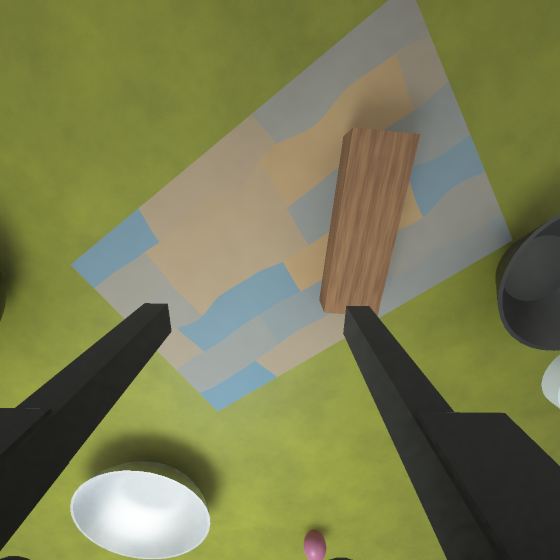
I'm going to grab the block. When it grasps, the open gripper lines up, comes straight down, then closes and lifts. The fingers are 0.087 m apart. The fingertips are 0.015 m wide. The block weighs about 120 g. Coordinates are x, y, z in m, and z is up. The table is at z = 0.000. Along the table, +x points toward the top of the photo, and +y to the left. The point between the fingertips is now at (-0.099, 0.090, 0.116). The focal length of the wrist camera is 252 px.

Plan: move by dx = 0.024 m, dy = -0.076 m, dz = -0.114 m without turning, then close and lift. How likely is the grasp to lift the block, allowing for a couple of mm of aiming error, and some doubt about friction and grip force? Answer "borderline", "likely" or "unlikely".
likely

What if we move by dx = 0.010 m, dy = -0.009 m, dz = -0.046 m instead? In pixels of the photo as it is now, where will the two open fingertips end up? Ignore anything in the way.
(210, 271) and (341, 273)

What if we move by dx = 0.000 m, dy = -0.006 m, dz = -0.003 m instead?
(185, 313) and (355, 315)
